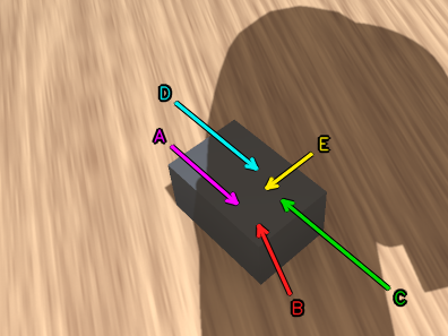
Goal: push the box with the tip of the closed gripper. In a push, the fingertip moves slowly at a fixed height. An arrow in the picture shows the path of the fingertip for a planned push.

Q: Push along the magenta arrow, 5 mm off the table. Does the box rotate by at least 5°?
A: No.
